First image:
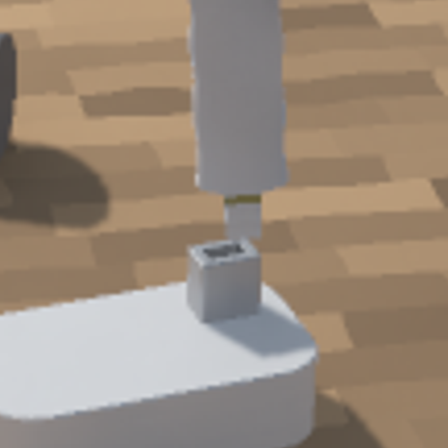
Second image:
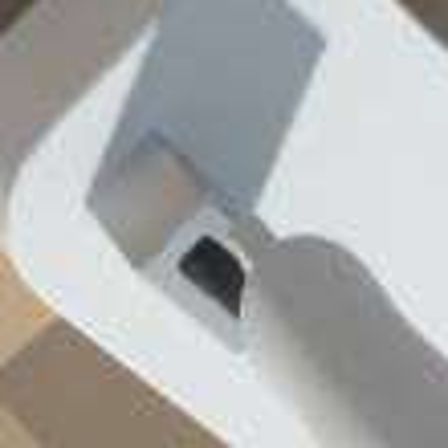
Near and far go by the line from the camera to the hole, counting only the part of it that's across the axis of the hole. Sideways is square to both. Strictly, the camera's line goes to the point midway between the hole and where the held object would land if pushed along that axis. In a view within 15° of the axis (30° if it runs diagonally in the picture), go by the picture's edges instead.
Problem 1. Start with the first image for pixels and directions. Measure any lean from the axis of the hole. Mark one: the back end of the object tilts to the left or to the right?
left
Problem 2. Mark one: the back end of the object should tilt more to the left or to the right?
right
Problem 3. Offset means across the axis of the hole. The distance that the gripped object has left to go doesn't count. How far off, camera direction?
2 mm too close to the camera.
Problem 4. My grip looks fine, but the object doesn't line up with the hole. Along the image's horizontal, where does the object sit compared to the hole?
To the right of it.
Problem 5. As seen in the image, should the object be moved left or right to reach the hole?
Left
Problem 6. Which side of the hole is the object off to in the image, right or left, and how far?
Right, 4 mm
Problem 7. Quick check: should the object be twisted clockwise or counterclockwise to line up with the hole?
counterclockwise
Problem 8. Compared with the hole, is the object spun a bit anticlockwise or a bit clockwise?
clockwise
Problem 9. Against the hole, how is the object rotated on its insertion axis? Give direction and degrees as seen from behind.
Clockwise 19°
